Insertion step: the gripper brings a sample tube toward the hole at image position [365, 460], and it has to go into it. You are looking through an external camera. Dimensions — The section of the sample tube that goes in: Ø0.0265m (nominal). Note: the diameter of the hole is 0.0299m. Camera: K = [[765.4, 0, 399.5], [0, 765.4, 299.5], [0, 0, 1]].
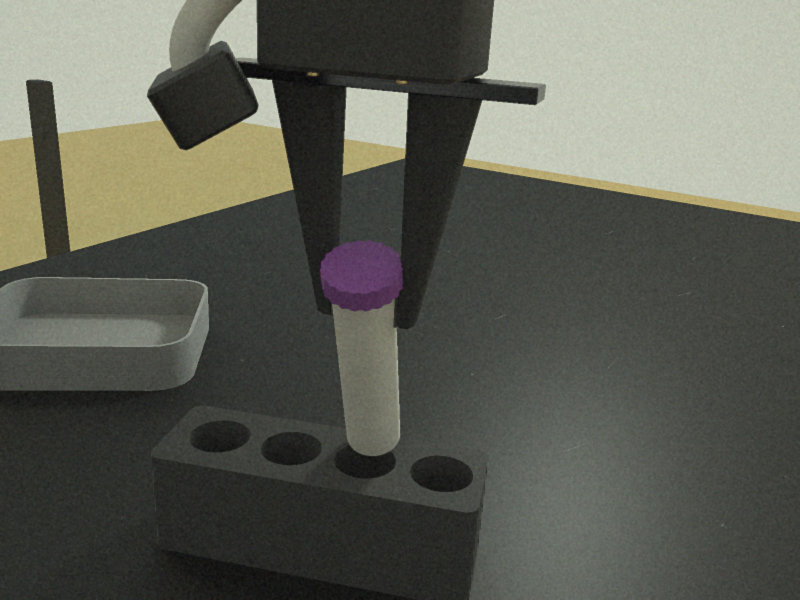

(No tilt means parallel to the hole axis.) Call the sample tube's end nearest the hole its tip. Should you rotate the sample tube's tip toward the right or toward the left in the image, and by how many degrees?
Toward the left, 4°
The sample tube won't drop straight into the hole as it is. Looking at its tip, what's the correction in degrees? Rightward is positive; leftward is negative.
-4°
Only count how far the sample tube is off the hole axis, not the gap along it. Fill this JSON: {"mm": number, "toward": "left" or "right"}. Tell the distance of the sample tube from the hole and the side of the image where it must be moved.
{"mm": 3.6, "toward": "left"}
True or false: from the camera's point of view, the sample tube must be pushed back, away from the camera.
False
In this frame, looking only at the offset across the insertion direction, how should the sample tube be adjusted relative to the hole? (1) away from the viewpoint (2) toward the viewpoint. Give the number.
2
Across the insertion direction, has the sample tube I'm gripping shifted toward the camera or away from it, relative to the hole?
It has shifted away from the camera.
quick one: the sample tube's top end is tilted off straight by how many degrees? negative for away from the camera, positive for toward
+21°
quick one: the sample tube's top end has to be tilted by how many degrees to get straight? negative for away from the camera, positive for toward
-21°
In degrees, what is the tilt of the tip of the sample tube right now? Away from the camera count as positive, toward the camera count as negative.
+21°
